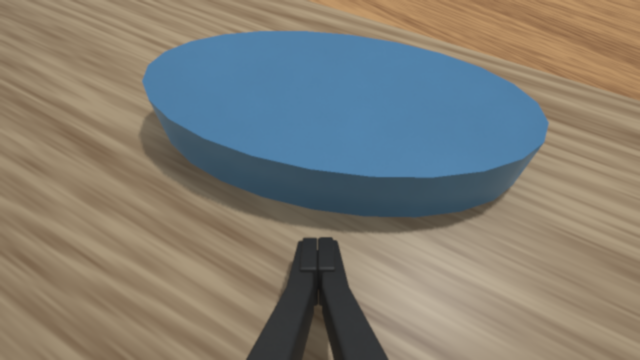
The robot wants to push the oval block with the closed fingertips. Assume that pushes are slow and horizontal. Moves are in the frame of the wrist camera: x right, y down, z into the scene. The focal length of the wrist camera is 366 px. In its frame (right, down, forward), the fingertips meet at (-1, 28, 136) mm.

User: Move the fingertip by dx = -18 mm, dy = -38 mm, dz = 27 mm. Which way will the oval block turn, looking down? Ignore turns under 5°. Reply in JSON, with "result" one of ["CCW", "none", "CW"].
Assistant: {"result": "CW"}

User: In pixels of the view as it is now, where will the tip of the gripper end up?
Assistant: (278, 156)

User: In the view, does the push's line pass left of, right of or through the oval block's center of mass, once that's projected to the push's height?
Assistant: Left of it

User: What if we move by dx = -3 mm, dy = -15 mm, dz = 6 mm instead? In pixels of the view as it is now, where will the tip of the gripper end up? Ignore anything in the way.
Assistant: (310, 212)

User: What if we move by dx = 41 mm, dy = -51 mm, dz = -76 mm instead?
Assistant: (560, 38)
